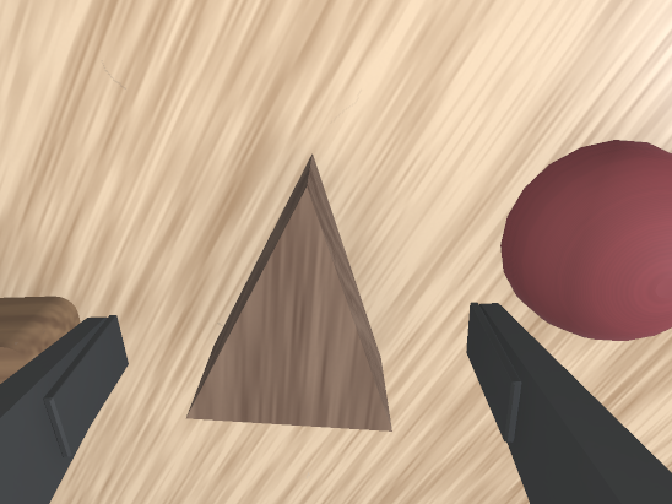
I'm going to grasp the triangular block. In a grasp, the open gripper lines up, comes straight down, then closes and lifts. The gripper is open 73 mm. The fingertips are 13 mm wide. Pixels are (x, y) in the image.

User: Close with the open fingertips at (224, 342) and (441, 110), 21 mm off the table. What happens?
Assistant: A finger hits the triangular block on the way in.
